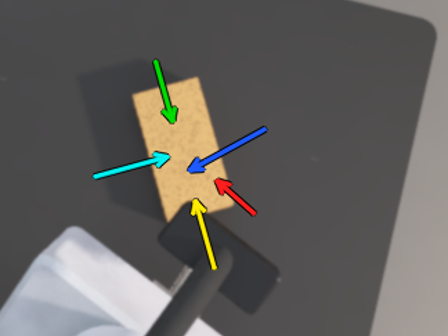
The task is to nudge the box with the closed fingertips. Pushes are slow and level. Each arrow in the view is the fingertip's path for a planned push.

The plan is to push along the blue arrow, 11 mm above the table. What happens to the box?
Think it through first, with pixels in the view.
The push goes from (264, 129) to (190, 169).
In the view, it goes mostly left.
The center of mass is at (182, 151).
The push's line passes below the center of mass.
Pushing left, below the center of mass, turns it clockwise.
Answer: It slides, and turns clockwise by about 35° (seen from above).
